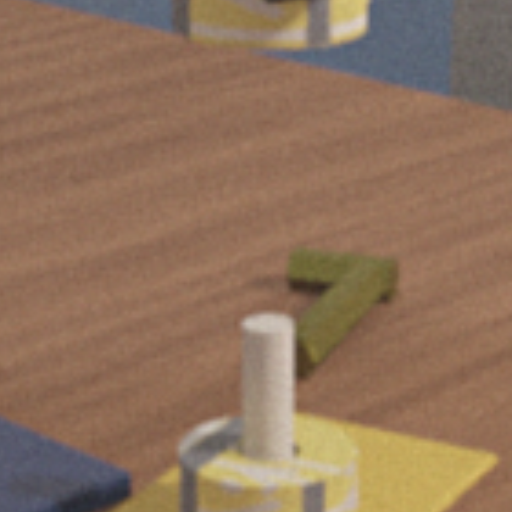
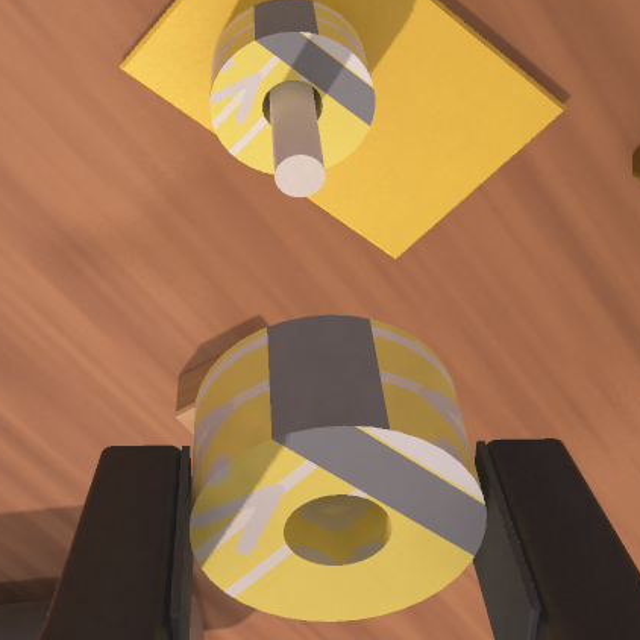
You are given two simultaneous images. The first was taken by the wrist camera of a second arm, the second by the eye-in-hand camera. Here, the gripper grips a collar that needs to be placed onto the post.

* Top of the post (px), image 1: (268, 323)
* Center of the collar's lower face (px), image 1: (269, 27)
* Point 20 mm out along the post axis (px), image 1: (268, 188)
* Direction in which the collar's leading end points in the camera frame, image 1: [-0.01, 0.91, 0.41]
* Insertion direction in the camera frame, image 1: [-0.01, 0.91, 0.41]
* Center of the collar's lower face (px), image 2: (324, 412)
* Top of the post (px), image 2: (300, 176)
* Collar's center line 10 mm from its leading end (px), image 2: (334, 496)
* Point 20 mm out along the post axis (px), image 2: (309, 268)
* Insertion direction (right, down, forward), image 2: [-0.02, -0.48, 0.87]
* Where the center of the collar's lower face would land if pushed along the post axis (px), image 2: (299, 176)
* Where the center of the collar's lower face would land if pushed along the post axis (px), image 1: (268, 323)
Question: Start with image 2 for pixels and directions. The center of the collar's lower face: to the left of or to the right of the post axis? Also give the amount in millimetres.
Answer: Left, 0.1 mm
